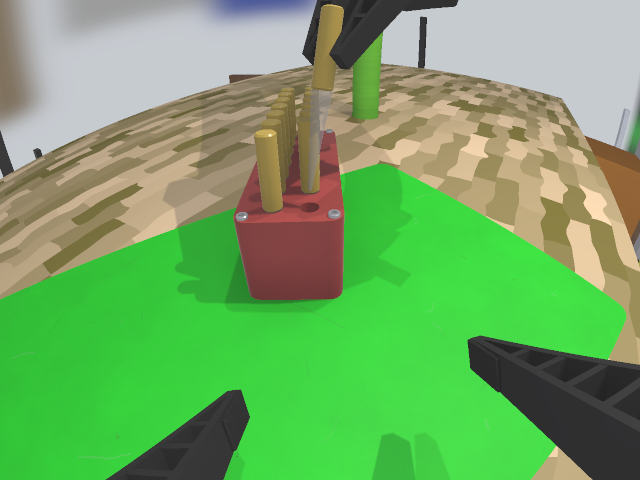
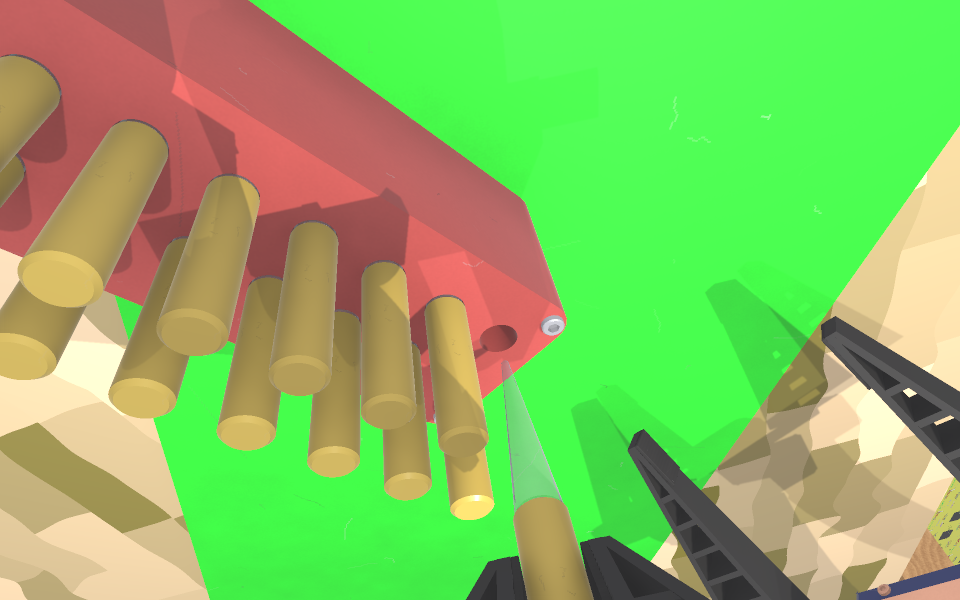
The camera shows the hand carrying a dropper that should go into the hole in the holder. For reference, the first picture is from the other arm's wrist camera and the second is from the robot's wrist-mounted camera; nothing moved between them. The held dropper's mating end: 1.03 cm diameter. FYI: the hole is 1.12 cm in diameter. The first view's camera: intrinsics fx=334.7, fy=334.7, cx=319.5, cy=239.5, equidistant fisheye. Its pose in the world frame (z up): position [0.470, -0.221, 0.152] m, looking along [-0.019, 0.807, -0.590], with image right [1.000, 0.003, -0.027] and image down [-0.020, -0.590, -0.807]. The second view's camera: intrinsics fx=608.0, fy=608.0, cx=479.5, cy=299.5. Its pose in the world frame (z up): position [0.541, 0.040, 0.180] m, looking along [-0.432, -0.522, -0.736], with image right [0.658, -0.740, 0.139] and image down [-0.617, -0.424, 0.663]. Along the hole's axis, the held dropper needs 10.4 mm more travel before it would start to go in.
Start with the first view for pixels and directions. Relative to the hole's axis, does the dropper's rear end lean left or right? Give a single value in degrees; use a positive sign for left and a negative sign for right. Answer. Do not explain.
-9
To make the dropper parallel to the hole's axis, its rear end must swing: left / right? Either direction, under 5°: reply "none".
left
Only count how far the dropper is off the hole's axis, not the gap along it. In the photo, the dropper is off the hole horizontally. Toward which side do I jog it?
The left side
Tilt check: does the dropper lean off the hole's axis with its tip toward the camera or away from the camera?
toward
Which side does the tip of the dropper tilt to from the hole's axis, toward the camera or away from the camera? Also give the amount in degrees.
toward, 10°
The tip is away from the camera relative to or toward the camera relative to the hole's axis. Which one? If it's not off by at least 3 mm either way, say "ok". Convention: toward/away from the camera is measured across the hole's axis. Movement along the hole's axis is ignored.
ok
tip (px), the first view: (309, 190)
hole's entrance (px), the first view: (309, 207)
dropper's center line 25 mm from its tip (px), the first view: (315, 144)
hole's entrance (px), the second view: (498, 338)
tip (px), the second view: (504, 363)
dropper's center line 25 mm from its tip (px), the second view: (518, 421)
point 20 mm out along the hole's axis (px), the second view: (510, 391)
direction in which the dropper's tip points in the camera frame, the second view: [-0.10, -0.48, 0.87]
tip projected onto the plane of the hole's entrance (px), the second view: (498, 336)
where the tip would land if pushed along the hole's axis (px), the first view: (310, 206)
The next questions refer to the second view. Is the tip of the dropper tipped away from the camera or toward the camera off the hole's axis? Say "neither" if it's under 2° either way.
away
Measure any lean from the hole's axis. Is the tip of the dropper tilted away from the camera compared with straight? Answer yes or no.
yes
